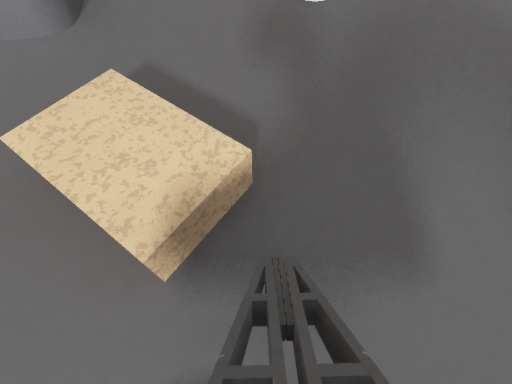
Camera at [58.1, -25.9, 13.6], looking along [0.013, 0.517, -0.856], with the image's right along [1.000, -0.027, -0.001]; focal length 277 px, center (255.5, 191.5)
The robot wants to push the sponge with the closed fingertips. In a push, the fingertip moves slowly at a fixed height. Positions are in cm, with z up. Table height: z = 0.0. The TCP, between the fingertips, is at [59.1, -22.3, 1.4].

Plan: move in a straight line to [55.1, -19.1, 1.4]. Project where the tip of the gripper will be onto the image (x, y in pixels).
[193, 202]

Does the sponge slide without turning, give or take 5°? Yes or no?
Yes
